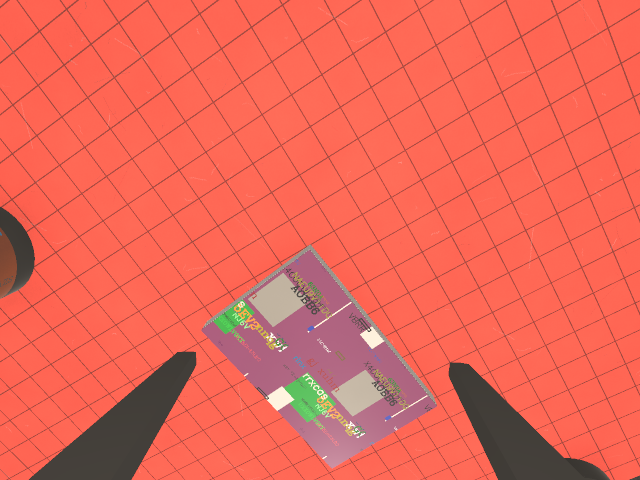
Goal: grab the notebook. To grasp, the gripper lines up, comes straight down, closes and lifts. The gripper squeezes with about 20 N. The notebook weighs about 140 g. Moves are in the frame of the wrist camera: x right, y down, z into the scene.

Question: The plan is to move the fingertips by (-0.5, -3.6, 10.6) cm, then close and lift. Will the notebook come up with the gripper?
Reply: No

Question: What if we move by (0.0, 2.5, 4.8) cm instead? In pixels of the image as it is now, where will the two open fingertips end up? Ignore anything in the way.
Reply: (229, 377) and (414, 385)

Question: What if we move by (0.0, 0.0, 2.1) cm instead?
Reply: (213, 341) and (431, 350)

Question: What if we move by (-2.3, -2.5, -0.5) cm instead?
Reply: (126, 289) and (387, 299)

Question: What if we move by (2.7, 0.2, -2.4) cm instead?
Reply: (260, 389) and (572, 403)

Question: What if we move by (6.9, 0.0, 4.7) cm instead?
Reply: (370, 327) and (558, 334)

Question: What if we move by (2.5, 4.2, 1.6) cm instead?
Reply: (271, 448) and (497, 459)

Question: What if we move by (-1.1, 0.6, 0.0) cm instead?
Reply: (165, 375) and (417, 385)

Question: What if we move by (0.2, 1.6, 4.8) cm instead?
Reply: (233, 359) and (419, 367)
